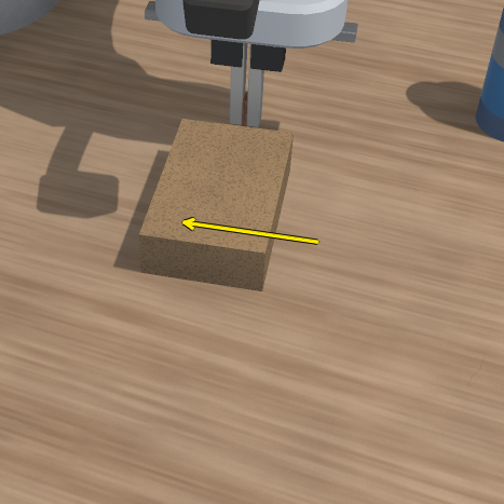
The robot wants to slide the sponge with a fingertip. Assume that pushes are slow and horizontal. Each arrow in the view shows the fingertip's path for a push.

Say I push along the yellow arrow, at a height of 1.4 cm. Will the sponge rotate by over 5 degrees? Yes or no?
Yes
